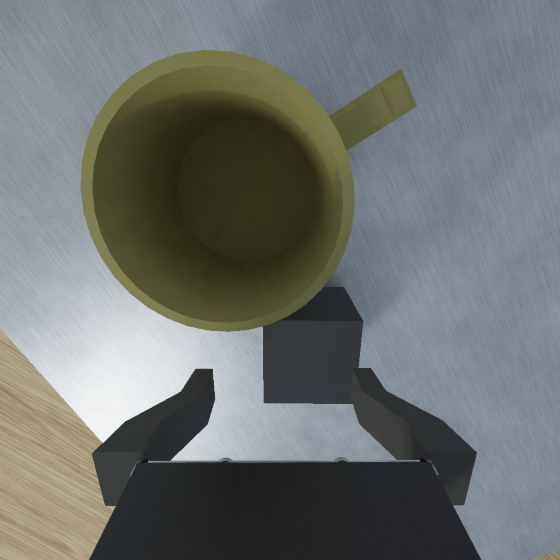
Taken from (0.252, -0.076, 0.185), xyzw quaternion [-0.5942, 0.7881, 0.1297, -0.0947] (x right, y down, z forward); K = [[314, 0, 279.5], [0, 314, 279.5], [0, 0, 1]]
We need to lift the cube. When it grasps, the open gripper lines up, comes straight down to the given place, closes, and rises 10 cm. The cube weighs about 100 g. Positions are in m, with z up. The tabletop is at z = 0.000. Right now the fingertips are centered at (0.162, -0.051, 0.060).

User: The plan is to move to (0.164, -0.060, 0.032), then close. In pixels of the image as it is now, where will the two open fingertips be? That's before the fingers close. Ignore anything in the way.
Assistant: (239, 345) and (357, 344)

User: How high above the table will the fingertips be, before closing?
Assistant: 0.032 m

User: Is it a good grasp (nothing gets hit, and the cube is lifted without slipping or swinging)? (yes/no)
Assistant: yes
